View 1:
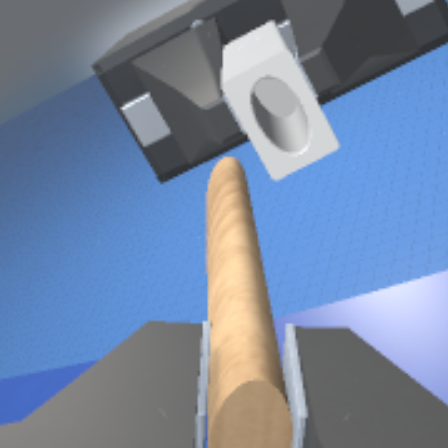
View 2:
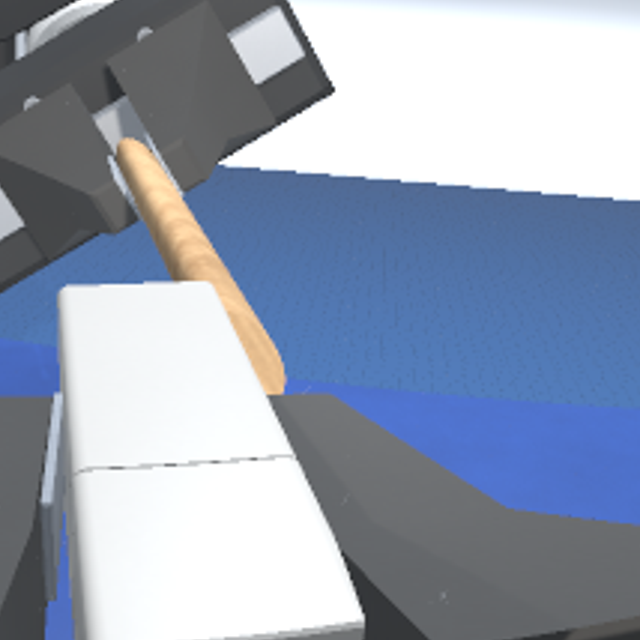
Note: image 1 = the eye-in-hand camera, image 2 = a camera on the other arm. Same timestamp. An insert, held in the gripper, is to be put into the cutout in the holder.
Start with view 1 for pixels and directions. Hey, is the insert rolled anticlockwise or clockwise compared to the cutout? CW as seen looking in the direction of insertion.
clockwise
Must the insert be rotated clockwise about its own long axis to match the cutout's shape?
no
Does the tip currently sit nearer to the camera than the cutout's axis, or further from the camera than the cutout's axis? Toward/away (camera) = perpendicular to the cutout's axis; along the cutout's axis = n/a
further
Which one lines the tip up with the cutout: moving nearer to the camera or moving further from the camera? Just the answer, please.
nearer
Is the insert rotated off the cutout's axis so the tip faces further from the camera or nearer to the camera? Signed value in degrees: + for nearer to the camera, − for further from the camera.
-3
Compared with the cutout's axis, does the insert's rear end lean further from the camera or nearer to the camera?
nearer
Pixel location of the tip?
(227, 196)
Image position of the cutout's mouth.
(281, 116)
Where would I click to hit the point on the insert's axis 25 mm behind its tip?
(231, 238)
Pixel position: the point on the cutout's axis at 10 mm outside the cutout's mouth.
(284, 128)
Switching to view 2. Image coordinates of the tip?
(246, 360)
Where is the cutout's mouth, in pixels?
(135, 388)
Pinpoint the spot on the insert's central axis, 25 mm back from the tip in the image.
(204, 284)
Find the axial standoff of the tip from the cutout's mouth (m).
0.016
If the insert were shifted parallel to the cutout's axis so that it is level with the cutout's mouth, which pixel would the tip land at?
(275, 421)
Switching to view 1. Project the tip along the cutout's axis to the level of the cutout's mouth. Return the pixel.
(227, 171)
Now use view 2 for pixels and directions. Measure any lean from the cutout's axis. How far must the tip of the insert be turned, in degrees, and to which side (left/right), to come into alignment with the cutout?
2 degrees, left
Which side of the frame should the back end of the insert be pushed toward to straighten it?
Right
